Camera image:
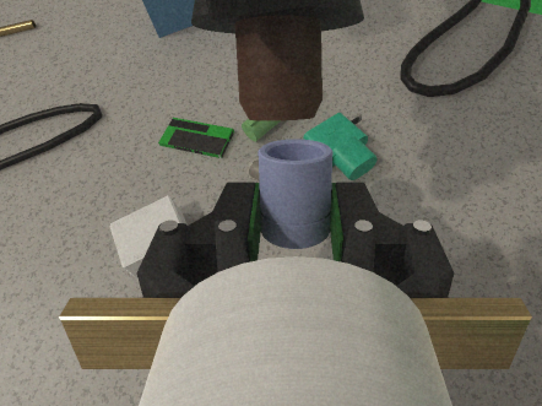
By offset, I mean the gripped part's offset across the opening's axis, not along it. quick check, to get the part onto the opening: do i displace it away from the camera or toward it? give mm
away from the camera, 37.1 mm
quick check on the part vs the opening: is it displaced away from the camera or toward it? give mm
toward the camera, 37.1 mm
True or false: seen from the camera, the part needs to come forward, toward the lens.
False
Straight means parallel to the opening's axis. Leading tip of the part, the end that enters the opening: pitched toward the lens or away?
Toward the lens
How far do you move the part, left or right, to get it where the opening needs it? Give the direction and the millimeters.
3.3 mm right
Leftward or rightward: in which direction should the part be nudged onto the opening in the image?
Rightward
